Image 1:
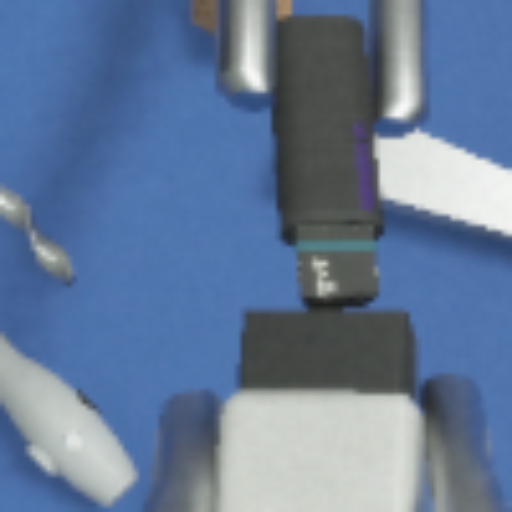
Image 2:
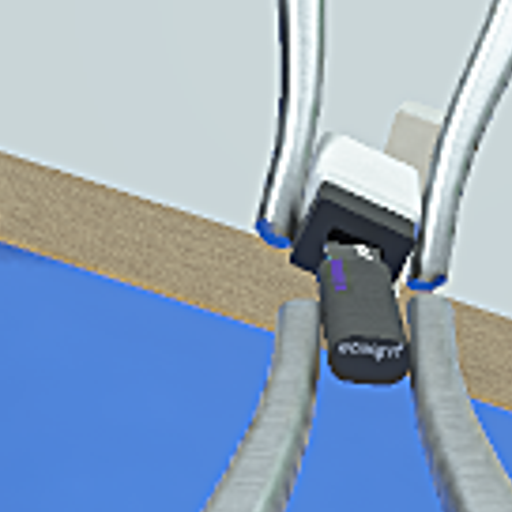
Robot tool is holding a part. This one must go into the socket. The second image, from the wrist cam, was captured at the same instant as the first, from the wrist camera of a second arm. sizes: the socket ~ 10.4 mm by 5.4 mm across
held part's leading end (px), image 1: [337, 302]
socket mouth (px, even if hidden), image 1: [332, 329]
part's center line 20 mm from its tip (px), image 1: [324, 142]
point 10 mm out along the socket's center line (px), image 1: [336, 245]
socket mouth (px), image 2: [352, 251]
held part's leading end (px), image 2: [349, 256]
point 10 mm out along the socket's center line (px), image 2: [350, 273]
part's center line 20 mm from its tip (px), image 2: [360, 311]
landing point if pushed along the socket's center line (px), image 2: [350, 249]
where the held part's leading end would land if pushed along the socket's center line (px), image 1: [336, 328]

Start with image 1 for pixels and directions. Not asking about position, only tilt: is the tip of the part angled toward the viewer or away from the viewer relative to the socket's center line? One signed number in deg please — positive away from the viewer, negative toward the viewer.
-2.0

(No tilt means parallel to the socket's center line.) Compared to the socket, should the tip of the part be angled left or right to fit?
Left.

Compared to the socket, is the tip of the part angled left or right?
Right.

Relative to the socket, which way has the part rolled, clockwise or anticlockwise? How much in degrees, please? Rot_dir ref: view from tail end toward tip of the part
anticlockwise, 16.1°
